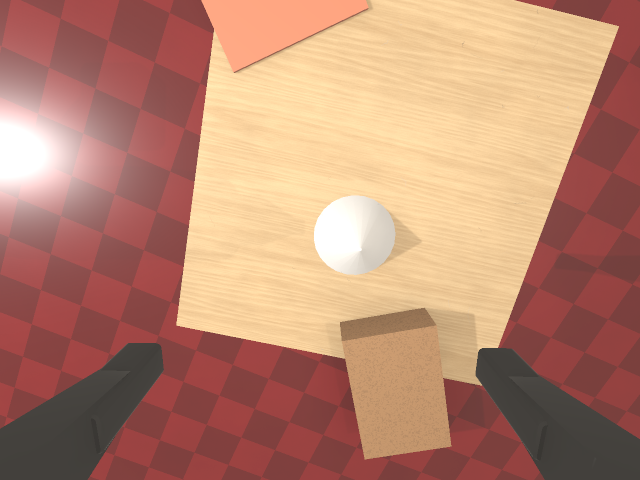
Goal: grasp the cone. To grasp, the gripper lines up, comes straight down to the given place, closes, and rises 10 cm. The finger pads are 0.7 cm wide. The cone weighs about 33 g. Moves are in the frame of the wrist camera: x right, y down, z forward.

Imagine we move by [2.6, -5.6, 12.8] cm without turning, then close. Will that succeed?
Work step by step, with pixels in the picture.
Open fingertips: [292, 204] and [426, 206]
Their height above the table: 2.2 cm
Way in: clear.
Between the pads: nothing. They close 0.9 cm to the side of it.
Answer: No

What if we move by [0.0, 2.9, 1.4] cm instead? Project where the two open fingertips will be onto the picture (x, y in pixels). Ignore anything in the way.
[183, 433] and [456, 437]

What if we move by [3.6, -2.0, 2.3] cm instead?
[296, 276] and [548, 279]

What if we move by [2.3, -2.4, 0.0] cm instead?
[245, 271] and [558, 276]

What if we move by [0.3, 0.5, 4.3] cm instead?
[220, 333] and [436, 336]
